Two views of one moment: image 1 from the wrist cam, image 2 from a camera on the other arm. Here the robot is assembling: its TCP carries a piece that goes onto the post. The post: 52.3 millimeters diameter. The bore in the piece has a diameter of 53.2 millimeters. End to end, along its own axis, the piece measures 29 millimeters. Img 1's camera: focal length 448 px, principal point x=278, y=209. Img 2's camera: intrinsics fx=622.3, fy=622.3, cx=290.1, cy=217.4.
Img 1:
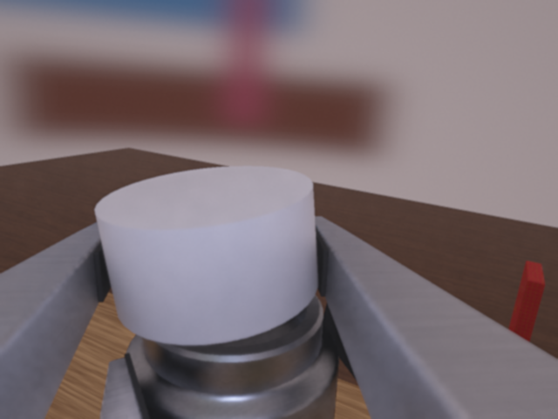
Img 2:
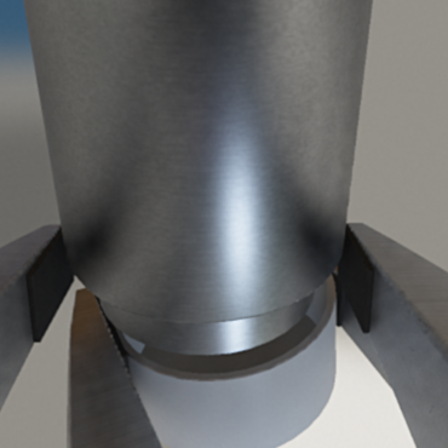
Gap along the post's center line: 5.3 mm
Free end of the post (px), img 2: x=209, y=282
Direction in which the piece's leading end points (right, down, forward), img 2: [-0.05, -0.82, -0.57]
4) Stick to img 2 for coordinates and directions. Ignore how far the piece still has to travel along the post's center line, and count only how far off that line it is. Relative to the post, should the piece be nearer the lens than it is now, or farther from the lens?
Nearer
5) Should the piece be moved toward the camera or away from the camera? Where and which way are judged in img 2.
toward the camera
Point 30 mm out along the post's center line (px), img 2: x=211, y=369
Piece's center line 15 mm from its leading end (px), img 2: x=229, y=334
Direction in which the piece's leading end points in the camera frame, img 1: [0.08, 0.95, 0.32]
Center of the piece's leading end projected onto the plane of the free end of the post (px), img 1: x=219, y=302
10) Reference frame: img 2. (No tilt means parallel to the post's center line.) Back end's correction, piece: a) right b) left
b
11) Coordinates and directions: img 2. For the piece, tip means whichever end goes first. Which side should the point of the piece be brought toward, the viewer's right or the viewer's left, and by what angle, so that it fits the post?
The viewer's right, 5.9°
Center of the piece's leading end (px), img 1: x=219, y=286
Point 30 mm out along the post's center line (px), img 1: x=234, y=205
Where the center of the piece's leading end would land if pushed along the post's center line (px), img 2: x=223, y=276
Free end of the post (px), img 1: x=234, y=303
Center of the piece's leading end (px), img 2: x=223, y=292
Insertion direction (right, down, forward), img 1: [-0.03, 0.95, 0.30]
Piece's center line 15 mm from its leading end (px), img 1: x=213, y=238
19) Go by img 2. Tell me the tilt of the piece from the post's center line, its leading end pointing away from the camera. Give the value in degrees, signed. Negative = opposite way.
-2.2
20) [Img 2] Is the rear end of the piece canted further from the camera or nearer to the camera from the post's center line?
Further
